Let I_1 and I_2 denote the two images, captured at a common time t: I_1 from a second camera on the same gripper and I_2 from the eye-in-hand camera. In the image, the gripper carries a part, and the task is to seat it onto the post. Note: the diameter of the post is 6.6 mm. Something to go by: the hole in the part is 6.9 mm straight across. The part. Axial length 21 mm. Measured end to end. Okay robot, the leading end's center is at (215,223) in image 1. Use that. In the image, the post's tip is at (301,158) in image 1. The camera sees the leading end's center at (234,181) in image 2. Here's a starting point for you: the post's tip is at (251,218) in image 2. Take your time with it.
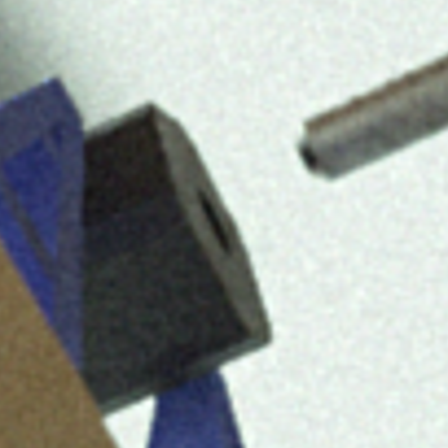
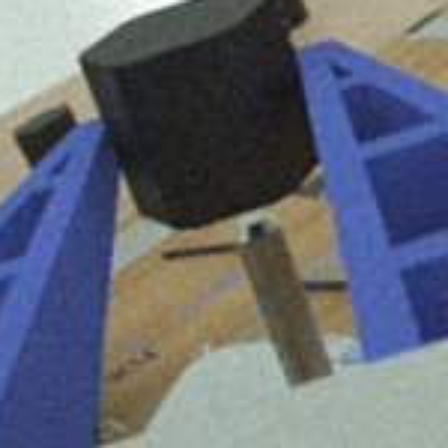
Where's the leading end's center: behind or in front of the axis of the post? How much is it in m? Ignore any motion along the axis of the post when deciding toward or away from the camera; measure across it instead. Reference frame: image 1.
In front, 0.0075 m
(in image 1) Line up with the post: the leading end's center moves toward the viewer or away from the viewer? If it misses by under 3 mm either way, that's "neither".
Away
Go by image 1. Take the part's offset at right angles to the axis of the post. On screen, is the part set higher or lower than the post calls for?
lower
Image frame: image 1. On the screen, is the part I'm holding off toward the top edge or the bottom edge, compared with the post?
bottom
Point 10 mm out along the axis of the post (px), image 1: (203,203)
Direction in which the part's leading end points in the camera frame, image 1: [0.90, -0.41, -0.16]
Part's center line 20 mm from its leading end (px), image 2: (179,33)
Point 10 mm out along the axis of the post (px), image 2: (226,151)
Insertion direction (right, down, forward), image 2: [0.33, 0.90, 0.28]
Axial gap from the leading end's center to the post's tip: 0.0086 m
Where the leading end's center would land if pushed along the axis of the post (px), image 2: (256,242)
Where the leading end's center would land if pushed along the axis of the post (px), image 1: (303,182)
